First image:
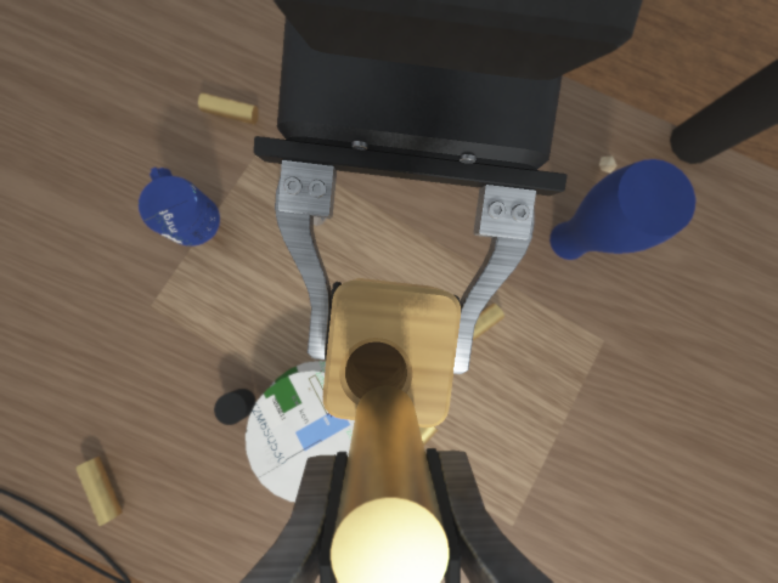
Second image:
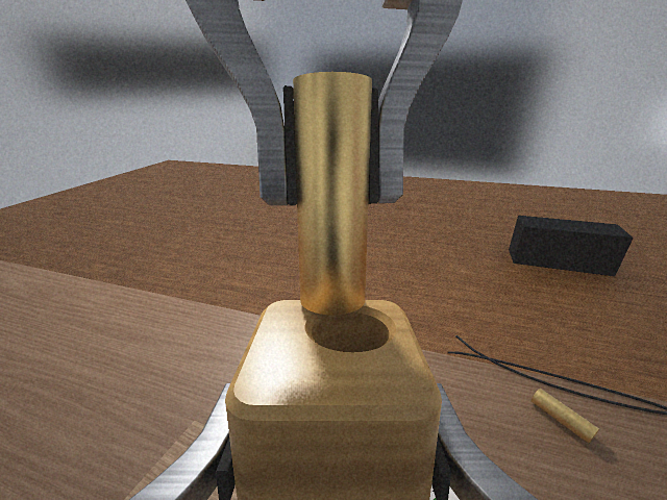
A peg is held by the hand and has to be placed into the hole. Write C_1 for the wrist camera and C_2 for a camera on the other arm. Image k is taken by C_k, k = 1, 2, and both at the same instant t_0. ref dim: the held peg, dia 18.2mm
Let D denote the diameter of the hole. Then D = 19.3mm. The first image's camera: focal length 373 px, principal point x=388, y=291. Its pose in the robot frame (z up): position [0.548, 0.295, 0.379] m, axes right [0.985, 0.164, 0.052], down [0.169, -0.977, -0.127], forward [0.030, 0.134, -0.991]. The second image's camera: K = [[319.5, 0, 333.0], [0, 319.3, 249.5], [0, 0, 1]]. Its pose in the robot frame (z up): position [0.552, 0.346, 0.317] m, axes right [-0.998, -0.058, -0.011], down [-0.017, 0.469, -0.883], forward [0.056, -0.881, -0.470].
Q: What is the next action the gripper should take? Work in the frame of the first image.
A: Shift the peg 3 mm left and 12 mm toward the camera. Then push it straight in.

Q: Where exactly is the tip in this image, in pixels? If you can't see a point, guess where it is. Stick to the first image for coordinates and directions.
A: x=385, y=415

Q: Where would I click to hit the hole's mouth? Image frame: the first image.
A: x=376, y=374

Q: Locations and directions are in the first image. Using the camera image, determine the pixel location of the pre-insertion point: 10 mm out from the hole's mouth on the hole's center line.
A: x=375, y=384

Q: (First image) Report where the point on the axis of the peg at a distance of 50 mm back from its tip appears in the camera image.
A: x=389, y=530

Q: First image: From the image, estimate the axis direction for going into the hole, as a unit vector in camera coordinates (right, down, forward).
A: [-0.02, -0.06, 1.00]

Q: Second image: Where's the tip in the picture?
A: x=332, y=299

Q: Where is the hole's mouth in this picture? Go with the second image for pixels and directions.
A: x=350, y=325

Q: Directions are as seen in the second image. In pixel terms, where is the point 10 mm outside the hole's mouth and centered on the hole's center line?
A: x=350, y=288

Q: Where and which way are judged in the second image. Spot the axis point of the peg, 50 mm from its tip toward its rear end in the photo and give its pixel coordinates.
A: x=332, y=106

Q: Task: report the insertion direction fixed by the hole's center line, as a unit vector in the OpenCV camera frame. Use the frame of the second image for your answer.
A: [0.00, 0.96, 0.29]

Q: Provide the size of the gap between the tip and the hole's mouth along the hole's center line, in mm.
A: 1 mm

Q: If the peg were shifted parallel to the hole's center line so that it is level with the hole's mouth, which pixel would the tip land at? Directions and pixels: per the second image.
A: x=332, y=303

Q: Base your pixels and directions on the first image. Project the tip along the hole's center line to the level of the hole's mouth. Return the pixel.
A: x=385, y=413
